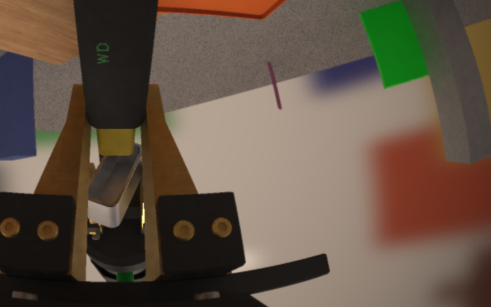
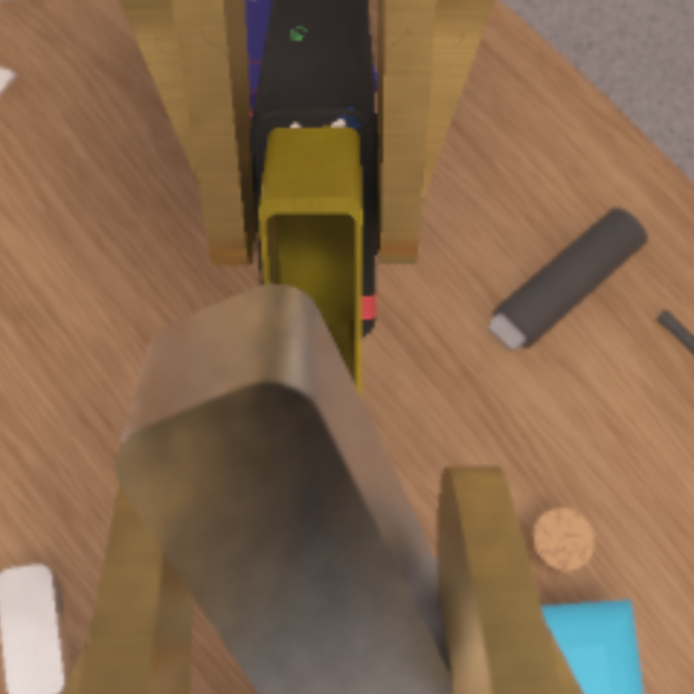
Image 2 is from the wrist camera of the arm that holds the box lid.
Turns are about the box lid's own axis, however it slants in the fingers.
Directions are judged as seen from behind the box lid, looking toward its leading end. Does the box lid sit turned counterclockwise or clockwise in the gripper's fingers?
counterclockwise
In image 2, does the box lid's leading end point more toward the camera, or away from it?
away
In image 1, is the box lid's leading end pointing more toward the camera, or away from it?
toward
